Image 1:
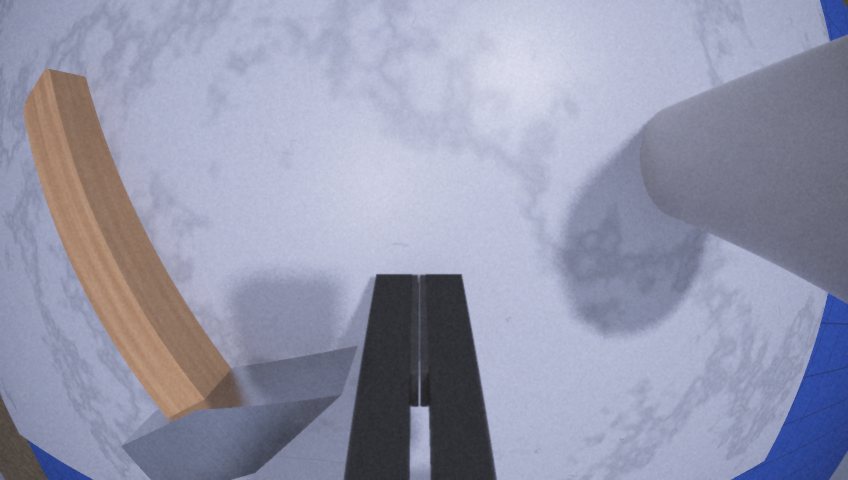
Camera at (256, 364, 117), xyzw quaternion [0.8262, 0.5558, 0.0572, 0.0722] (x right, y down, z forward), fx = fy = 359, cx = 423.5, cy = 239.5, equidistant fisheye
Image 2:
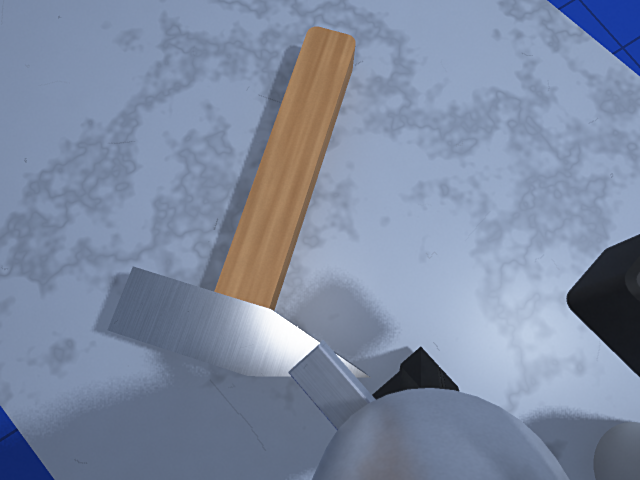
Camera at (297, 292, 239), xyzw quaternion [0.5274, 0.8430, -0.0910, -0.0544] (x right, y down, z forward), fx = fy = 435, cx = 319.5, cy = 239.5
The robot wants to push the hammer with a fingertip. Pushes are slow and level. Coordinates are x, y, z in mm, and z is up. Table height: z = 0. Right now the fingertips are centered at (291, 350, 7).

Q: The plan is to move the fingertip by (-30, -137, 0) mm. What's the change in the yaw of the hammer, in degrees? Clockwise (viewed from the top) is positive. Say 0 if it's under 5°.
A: -45
